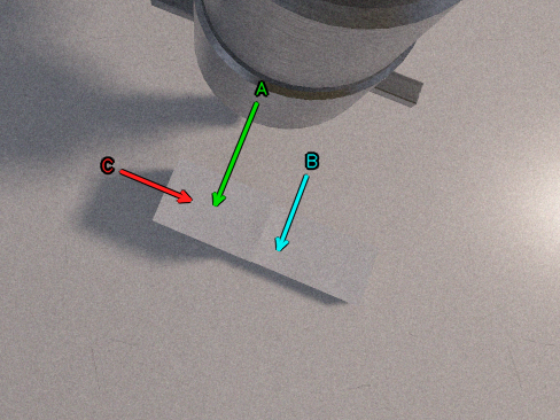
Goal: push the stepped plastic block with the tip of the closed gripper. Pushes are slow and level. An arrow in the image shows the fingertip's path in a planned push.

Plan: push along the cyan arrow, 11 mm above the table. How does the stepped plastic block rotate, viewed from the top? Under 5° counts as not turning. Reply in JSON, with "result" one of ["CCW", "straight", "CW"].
{"result": "CW"}

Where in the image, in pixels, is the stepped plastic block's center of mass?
(241, 223)

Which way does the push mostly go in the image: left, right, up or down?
down

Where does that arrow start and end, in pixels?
From (306, 176) to (278, 248)
